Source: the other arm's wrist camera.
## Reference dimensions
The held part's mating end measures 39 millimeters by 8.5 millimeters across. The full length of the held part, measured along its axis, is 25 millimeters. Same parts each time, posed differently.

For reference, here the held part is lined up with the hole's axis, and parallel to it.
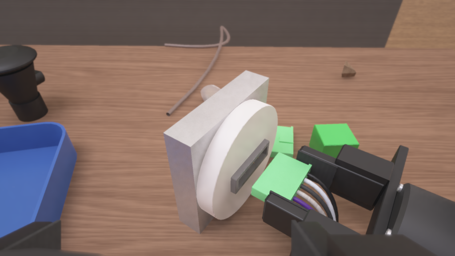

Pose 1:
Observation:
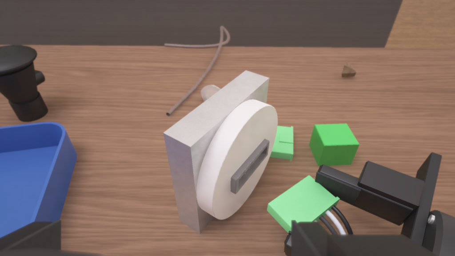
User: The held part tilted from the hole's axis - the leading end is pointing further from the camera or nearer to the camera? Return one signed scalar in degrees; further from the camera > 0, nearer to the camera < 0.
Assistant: 10.2
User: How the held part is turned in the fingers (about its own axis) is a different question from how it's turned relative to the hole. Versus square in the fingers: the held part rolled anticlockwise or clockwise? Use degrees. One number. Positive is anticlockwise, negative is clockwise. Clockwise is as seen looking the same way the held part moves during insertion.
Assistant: -14.3
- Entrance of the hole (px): (253, 166)
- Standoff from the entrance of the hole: 28.6 mm

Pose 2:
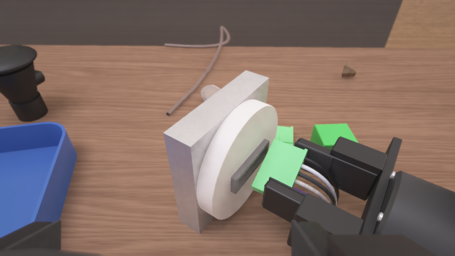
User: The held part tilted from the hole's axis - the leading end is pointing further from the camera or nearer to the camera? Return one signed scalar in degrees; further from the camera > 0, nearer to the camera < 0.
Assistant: -4.0
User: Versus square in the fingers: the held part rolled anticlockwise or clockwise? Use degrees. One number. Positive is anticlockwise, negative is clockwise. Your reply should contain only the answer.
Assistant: 23.8
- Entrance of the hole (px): (253, 166)
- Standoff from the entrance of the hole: 4.4 mm

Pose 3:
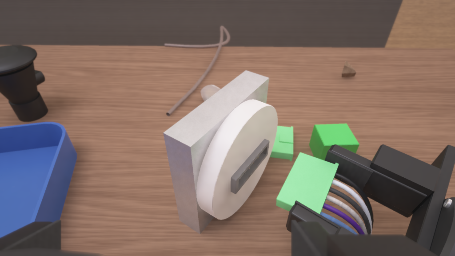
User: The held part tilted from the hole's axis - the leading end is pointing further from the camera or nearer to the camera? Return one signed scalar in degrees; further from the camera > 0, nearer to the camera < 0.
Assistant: -0.2
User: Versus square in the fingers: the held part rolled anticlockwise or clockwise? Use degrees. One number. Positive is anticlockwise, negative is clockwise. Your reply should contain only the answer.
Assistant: 0.2
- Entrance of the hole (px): (253, 166)
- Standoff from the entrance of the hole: 27.2 mm

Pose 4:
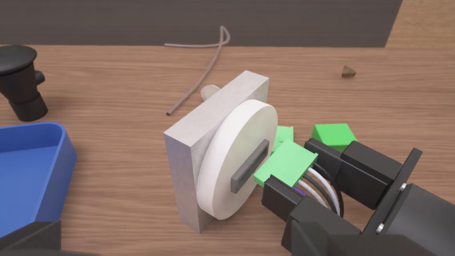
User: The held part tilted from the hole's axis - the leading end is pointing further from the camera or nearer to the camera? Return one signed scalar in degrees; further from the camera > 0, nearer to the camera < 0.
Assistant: 4.9
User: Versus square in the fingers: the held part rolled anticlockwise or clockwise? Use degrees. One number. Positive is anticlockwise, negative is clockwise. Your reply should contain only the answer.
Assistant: 11.8
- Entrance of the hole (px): (253, 166)
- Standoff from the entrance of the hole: 8.2 mm

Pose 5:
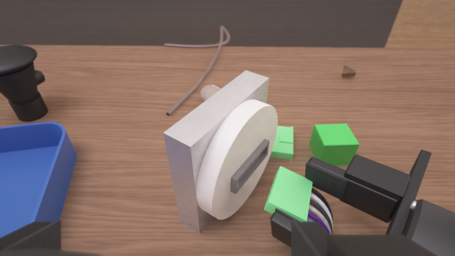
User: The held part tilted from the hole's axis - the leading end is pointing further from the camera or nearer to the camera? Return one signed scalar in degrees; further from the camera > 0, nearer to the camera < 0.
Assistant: -17.1
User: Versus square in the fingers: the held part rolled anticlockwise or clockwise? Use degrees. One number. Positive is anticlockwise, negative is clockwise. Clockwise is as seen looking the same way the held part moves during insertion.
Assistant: -23.4
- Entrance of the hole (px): (253, 166)
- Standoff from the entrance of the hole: 18.4 mm
